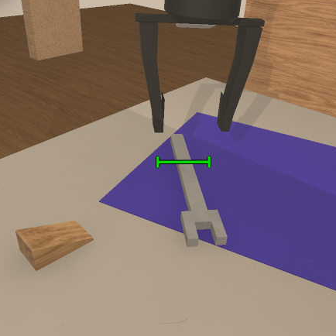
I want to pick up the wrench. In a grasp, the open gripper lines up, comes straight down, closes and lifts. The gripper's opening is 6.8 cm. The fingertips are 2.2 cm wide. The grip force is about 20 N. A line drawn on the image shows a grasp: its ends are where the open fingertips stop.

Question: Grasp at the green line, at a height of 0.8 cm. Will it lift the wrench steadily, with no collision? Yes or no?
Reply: Yes
